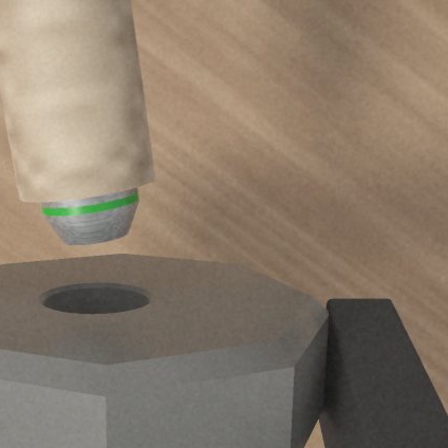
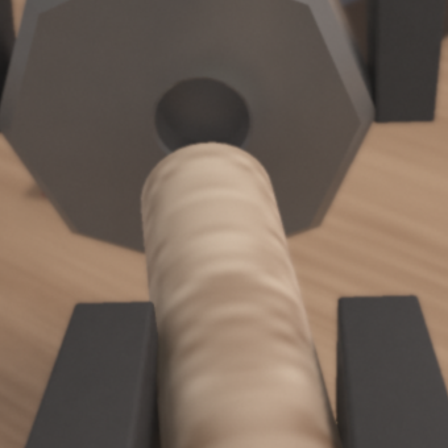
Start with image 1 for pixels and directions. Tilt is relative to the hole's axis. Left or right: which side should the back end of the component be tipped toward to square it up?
Right
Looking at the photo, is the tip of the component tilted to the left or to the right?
To the right.
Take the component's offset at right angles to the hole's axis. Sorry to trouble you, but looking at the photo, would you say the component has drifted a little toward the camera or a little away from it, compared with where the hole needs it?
away
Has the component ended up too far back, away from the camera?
Yes
